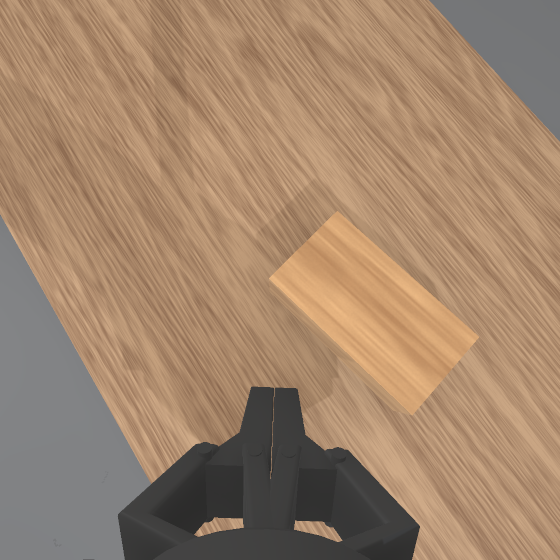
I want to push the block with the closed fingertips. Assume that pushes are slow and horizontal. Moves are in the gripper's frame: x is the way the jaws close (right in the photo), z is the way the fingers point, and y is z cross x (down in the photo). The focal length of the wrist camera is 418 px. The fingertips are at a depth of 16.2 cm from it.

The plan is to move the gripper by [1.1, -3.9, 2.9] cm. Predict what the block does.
It slides, and turns clockwise by about 30° (seen from above).
